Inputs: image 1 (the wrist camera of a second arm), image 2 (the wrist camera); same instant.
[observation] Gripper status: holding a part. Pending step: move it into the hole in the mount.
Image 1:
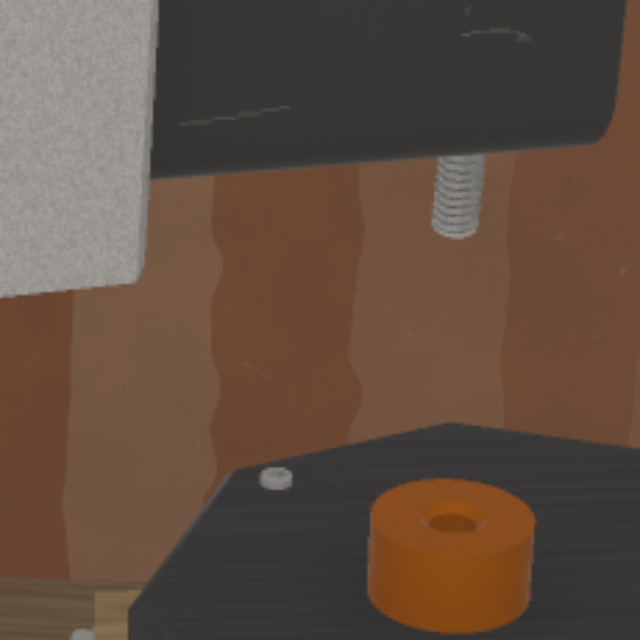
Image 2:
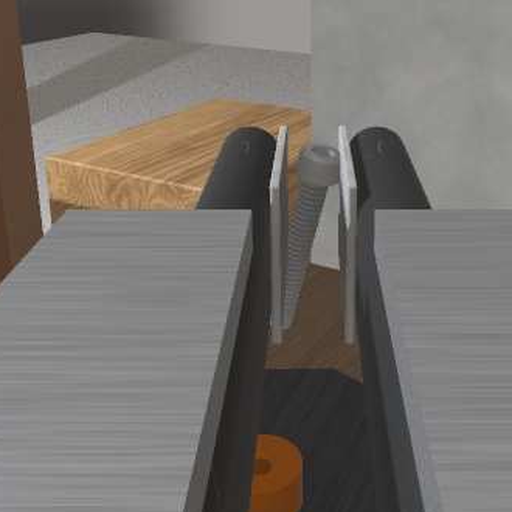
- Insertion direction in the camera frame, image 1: [-0.06, 0.97, 0.22]
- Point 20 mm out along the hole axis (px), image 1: (463, 348)
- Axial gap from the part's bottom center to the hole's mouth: 36 mm
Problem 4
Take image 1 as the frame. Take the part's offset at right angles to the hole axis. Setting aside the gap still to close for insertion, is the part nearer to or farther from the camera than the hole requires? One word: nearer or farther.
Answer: nearer
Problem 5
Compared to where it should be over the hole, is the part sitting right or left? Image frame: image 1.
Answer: left
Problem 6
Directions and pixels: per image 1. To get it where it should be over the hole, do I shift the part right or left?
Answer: right
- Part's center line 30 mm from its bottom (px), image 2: (315, 180)
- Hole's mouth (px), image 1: (453, 516)
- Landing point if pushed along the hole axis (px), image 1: (434, 545)
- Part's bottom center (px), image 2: (278, 321)
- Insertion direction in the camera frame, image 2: [0.00, 0.95, 0.31]
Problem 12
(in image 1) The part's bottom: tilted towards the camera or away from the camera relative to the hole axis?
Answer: Away
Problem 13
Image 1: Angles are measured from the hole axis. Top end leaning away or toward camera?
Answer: toward
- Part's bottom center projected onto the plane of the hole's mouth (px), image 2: (280, 480)
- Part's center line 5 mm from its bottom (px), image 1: (458, 185)
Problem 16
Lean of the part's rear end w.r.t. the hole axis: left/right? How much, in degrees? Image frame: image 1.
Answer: Right, 2 deg
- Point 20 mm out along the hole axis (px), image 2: (256, 379)
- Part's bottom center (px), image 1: (454, 226)
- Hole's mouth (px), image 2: (258, 462)
